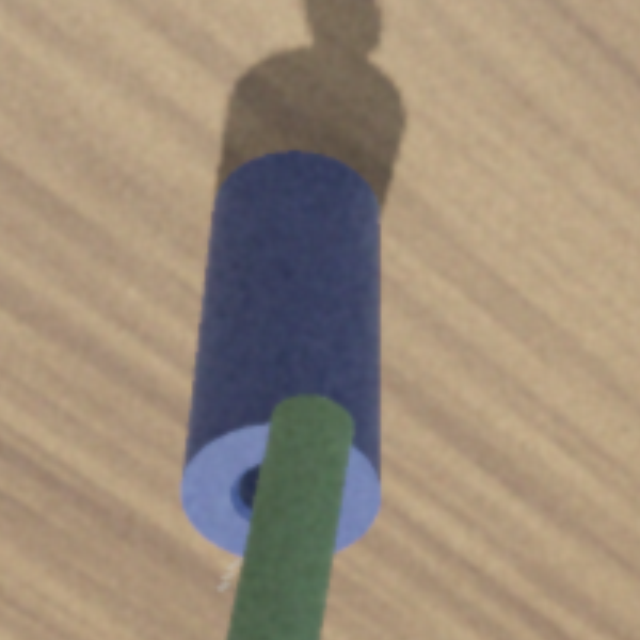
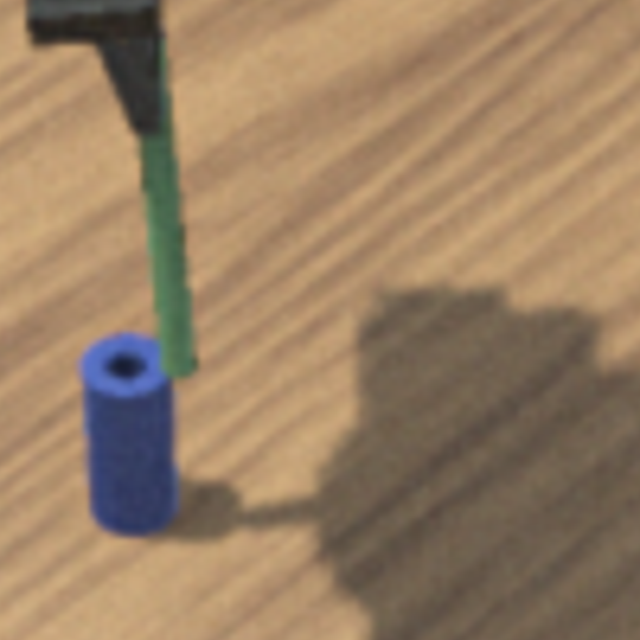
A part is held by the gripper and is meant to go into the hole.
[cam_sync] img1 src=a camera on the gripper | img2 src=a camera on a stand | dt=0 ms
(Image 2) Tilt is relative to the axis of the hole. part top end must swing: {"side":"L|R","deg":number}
{"side":"R","deg":3}
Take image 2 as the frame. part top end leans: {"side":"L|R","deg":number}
{"side":"L","deg":3}
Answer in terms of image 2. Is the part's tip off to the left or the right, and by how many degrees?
The right, 3°
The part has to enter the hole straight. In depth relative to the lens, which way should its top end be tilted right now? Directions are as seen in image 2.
Toward the lens
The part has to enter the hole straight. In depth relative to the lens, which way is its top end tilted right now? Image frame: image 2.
Away from the lens
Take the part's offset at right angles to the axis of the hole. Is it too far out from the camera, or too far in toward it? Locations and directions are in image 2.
Too far in toward the camera, 2 mm.
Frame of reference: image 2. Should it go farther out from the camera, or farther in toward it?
Farther out from the camera, 2 mm.
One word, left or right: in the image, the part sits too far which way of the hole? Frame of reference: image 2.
right
